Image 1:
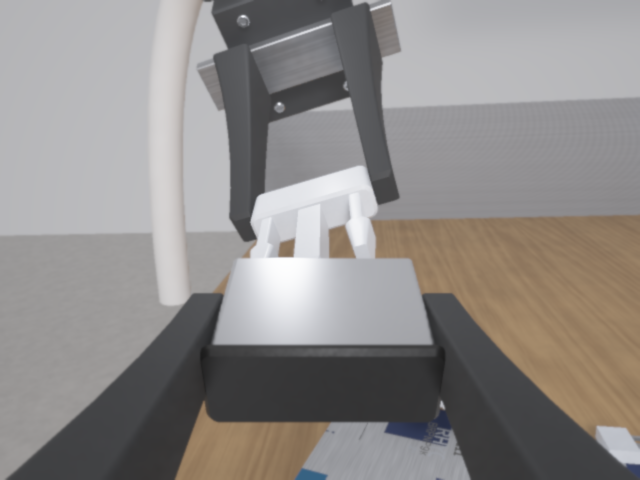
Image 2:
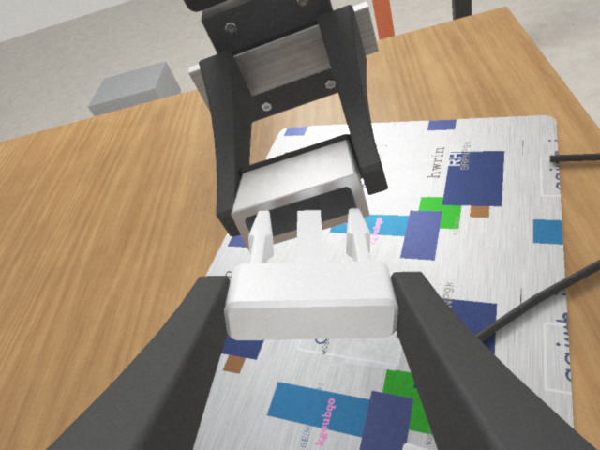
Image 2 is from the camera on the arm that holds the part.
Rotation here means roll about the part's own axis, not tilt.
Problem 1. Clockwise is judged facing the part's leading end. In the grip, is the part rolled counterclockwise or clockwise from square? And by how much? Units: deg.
0°

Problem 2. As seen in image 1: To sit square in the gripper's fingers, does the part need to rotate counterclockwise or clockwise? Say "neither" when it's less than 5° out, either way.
neither
